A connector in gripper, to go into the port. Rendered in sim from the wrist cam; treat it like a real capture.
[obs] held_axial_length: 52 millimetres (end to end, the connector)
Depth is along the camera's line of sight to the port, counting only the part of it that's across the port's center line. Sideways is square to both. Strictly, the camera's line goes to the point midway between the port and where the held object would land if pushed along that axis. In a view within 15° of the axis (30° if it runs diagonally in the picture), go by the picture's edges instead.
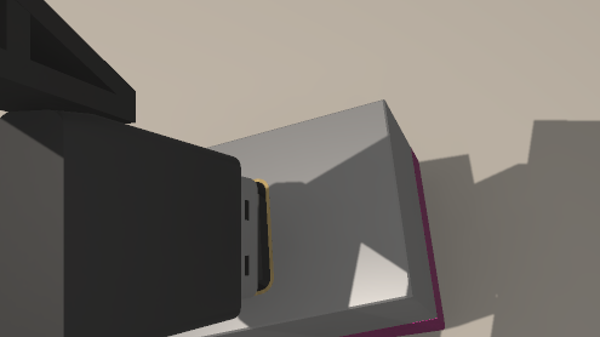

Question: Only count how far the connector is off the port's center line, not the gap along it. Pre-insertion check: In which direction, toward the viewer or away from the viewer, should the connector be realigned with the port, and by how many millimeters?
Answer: Away from the viewer, 1 mm
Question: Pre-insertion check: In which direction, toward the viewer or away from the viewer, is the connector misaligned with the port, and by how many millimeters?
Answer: Toward the viewer, 1 mm
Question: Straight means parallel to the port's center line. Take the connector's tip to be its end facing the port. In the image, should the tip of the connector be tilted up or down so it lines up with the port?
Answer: down
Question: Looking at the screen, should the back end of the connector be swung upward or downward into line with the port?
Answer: upward
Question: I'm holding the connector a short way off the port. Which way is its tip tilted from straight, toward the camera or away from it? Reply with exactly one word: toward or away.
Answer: away
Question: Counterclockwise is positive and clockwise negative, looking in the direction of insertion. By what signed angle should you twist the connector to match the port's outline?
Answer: +12°
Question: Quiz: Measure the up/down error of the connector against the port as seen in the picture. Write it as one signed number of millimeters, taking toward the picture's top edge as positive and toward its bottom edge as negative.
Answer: -2 mm
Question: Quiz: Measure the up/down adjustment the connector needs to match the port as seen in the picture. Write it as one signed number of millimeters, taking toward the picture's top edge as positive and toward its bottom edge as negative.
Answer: +2 mm
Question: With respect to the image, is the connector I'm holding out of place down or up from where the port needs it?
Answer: down
